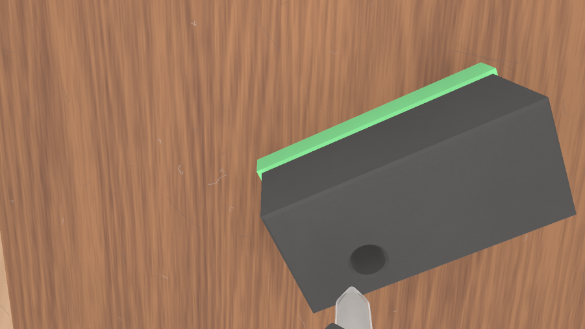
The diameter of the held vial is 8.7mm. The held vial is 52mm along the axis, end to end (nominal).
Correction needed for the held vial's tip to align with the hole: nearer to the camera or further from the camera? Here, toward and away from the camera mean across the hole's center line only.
Nearer

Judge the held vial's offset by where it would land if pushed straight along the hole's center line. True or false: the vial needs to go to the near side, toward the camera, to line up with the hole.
True

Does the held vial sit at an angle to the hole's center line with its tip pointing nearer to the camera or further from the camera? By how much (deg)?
10° further

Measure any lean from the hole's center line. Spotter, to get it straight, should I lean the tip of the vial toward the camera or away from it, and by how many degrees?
Toward the camera, 10°
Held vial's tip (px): (352, 290)
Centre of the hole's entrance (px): (368, 261)
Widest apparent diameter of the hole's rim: 36 px
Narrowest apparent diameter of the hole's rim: 29 px
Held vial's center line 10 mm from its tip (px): (352, 312)
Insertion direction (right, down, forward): [-0.02, -0.35, 0.93]
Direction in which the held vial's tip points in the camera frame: [0.14, -0.23, 0.96]
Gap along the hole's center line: 4 mm
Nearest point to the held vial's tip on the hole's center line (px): (371, 269)
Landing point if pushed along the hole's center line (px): (349, 281)
